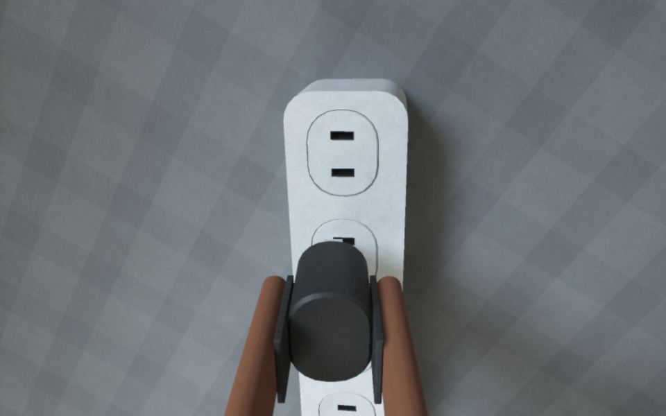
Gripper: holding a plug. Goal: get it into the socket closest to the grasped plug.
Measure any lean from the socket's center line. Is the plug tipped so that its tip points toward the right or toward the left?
Its tip points toward the left.
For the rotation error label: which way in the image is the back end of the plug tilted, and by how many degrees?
Right, 6°
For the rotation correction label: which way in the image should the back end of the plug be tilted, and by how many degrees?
Left, 6°
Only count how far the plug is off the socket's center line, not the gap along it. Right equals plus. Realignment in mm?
3.7 mm
